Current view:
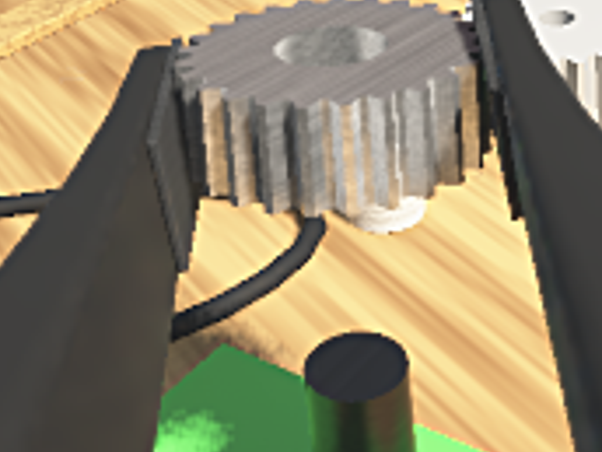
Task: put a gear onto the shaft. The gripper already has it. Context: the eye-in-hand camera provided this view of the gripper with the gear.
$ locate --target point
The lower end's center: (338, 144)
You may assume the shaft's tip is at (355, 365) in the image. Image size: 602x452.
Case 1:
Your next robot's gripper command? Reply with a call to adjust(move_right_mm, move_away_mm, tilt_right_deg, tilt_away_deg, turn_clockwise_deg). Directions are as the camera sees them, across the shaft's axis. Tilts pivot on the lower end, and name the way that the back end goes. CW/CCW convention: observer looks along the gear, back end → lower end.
adjust(-0.7, -4.8, -2, -6, 0)
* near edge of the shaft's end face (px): (359, 401)
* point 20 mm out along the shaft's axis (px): (340, 222)
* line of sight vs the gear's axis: 66°
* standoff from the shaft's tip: 2.75 cm
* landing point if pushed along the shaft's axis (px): (358, 339)
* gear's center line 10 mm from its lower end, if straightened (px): (330, 69)
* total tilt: 6°
